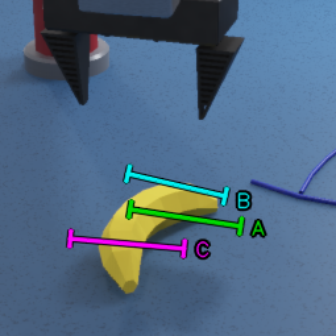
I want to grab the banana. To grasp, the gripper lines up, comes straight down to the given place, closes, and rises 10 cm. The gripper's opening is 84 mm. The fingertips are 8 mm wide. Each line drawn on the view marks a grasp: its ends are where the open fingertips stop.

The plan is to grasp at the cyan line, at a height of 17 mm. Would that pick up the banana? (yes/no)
no
